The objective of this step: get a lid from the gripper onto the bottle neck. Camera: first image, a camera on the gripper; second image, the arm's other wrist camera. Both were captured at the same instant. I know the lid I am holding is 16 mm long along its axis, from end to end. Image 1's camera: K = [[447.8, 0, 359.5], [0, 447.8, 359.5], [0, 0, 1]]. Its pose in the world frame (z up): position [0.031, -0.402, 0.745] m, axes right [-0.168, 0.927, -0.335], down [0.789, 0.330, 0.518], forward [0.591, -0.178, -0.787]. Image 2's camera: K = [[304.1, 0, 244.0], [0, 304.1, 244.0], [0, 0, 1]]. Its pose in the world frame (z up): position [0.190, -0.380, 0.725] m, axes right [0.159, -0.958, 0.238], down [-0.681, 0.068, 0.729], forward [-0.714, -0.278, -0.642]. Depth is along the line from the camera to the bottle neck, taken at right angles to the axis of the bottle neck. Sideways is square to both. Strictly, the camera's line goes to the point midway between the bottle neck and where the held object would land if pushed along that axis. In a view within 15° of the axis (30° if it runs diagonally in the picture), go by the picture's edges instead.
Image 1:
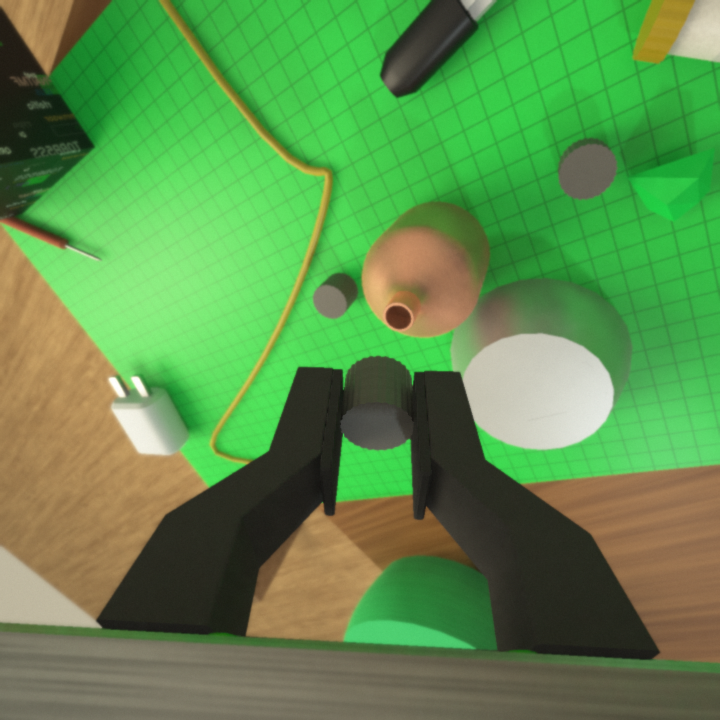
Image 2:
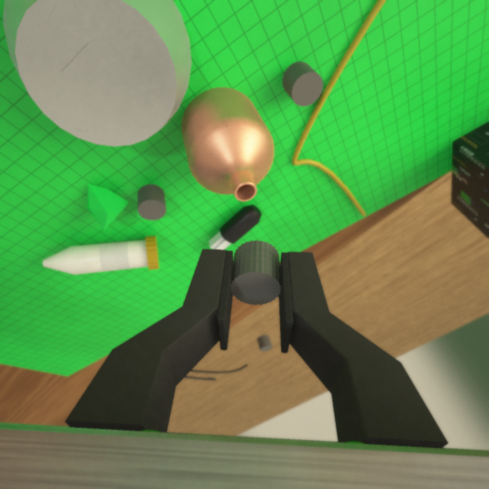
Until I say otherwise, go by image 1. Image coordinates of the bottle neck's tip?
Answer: x=398, y=317
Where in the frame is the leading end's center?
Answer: x=378, y=380
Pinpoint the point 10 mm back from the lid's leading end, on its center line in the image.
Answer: x=377, y=409
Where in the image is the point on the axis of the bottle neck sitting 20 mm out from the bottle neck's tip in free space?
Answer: x=380, y=347
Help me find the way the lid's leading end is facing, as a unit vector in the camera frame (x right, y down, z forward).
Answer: [0.05, -0.66, 0.75]
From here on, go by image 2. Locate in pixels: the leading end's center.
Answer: x=256, y=257
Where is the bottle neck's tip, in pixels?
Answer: x=245, y=192
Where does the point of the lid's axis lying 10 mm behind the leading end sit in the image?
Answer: x=256, y=276
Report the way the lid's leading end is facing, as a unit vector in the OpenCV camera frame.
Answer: [0.05, -0.66, 0.75]
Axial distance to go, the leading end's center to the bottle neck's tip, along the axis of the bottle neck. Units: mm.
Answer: 37.7 mm
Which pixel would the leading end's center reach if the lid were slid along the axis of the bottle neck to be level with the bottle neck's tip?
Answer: x=235, y=196
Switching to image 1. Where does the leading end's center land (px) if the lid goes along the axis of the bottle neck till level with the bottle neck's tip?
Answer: x=413, y=317
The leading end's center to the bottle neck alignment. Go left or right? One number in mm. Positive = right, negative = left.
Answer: -4.2
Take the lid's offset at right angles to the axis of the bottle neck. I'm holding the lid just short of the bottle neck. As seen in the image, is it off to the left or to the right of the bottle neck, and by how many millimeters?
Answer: To the right, 4.2 mm
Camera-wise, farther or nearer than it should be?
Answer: Nearer
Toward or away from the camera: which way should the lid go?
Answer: Away from the camera
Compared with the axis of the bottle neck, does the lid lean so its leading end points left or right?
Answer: left
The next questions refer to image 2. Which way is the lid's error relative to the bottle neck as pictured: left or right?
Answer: Left
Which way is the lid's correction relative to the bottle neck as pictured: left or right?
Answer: Right
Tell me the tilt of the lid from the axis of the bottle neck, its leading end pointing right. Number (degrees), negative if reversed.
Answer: +14
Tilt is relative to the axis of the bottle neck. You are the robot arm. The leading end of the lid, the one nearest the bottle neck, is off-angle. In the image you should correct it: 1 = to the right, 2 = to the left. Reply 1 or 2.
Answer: 2
